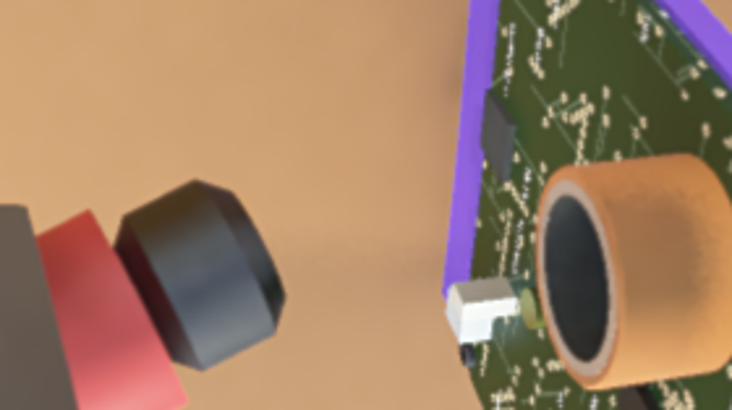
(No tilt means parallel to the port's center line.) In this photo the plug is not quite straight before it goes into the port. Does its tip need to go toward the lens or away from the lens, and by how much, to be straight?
Away from the lens, 3°
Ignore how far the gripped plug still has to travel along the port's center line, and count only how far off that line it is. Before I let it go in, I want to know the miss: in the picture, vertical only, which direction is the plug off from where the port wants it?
Up
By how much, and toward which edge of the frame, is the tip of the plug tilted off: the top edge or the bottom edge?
19° toward the top edge
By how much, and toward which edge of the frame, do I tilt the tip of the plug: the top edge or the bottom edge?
19° toward the bottom edge
